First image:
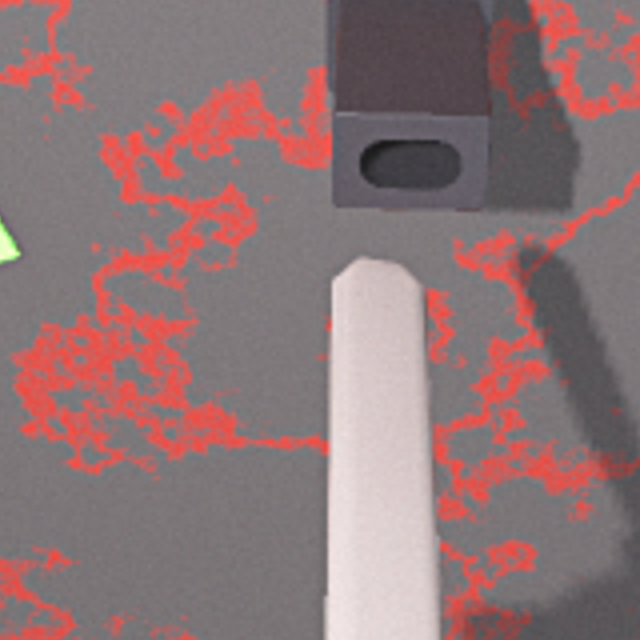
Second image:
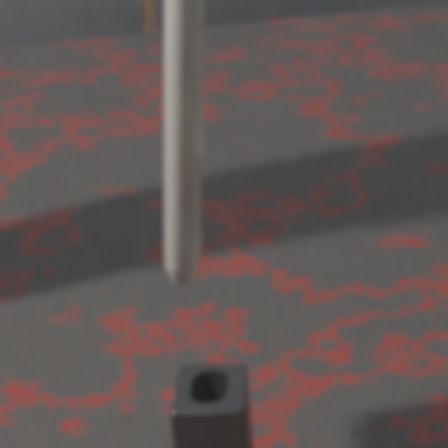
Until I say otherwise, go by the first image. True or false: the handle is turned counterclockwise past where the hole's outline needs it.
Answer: False
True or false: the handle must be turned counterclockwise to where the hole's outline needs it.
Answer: True
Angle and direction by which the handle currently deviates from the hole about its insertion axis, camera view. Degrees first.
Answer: 12° clockwise
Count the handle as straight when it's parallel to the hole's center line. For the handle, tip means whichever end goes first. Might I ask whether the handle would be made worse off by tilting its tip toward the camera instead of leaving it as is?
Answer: Yes
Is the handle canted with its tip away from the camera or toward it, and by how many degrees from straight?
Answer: Tip toward the camera, 5°
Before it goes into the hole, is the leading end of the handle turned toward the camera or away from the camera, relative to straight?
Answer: toward
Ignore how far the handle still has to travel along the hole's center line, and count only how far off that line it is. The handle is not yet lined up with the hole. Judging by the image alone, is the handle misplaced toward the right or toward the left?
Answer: Toward the left
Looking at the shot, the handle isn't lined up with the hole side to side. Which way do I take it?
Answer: Right
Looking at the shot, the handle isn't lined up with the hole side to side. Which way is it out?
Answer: Left
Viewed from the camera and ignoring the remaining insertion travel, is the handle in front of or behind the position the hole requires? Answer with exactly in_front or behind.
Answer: in_front
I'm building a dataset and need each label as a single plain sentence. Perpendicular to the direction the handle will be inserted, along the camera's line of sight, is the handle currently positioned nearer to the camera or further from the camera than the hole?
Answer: It is positioned nearer to the camera.
